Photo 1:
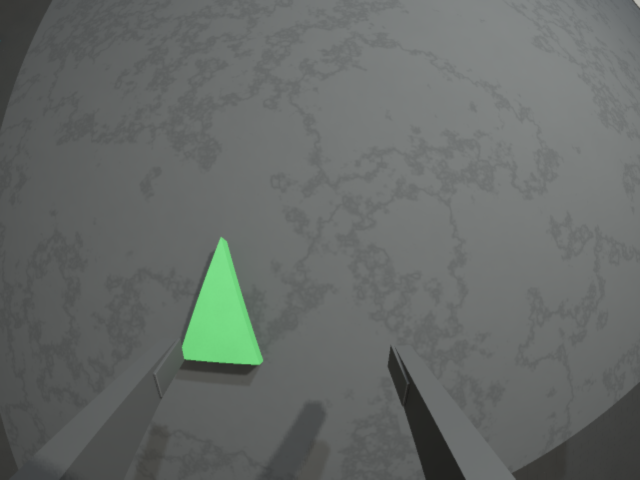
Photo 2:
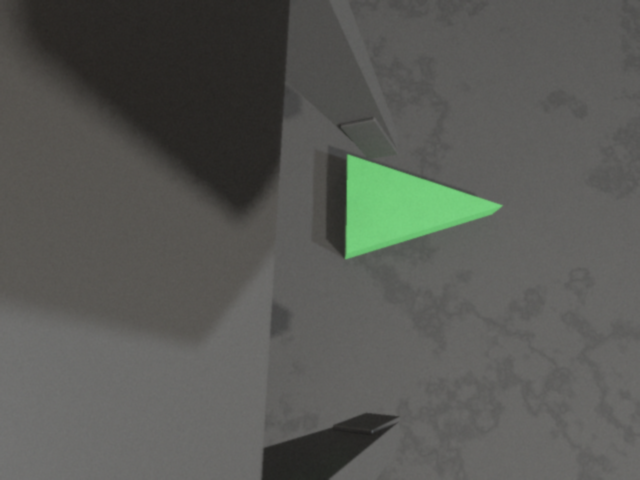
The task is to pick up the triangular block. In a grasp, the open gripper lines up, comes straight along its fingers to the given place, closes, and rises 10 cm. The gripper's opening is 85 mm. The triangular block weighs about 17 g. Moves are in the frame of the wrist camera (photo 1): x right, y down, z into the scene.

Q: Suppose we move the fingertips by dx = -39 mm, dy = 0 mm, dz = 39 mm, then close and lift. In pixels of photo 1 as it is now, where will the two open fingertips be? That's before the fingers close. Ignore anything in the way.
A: [149, 320] and [299, 330]

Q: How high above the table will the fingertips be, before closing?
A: 10 mm

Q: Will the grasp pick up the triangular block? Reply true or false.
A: true

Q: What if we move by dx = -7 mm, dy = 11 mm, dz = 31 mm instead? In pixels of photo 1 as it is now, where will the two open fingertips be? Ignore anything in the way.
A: [196, 348] and [362, 354]

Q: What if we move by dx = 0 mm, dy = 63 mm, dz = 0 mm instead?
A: [201, 465] and [378, 471]

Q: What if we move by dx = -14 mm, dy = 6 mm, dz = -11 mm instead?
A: [143, 368] and [357, 382]

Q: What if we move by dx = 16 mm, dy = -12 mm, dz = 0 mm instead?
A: [216, 323] and [427, 325]

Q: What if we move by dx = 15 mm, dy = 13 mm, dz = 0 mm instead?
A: [217, 381] and [420, 382]

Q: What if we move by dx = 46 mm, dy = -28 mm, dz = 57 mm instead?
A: [300, 271] and [444, 272]
